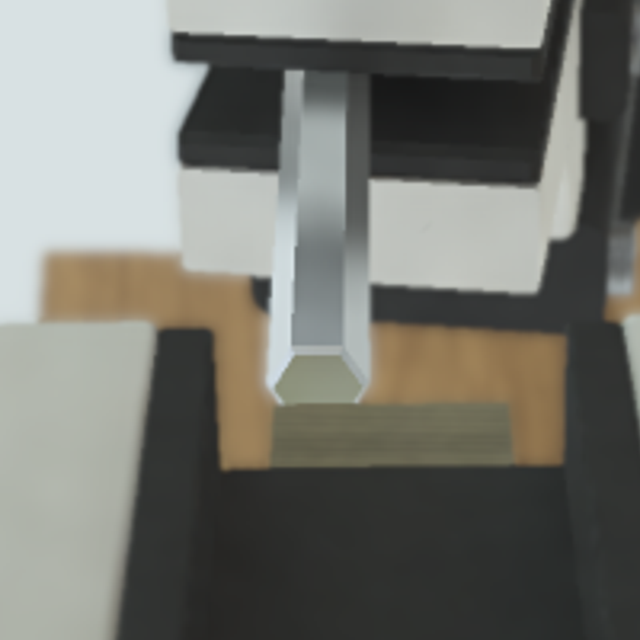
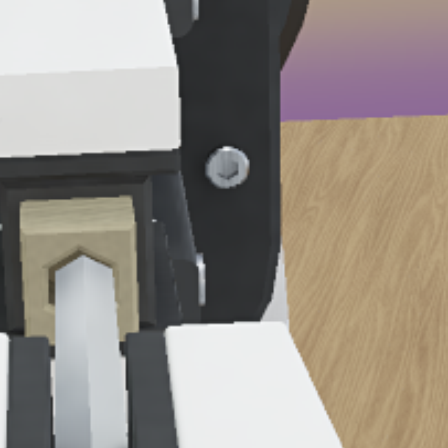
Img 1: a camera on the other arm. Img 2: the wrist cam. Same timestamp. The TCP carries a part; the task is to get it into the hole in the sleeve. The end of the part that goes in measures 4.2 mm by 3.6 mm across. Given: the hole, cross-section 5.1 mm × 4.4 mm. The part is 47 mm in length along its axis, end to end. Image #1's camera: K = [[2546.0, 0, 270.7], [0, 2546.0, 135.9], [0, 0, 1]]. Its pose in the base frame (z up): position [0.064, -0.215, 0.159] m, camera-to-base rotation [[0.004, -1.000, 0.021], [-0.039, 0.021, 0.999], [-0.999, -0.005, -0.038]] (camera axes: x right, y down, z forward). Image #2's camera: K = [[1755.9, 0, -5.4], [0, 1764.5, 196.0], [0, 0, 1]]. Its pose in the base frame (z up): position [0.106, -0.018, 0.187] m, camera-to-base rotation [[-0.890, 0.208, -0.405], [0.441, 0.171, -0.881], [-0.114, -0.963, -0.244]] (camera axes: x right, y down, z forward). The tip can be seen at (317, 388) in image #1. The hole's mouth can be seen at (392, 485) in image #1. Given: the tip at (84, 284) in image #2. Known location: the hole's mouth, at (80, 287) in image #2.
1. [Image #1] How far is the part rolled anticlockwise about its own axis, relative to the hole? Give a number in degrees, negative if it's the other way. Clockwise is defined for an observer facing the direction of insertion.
0
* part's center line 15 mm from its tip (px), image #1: (323, 206)
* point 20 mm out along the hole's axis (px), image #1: (387, 225)
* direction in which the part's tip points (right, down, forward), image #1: [-0.03, 0.46, -0.89]
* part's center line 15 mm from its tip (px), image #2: (88, 381)
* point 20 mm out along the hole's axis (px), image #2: (86, 412)
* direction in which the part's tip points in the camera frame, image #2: [0.03, -0.31, 0.95]
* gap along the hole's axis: 7.2 mm
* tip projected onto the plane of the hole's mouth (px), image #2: (82, 246)
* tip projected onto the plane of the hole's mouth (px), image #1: (314, 491)

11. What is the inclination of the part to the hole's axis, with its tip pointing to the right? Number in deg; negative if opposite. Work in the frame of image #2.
0

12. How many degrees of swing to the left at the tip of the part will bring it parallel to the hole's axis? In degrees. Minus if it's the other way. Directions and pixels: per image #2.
0
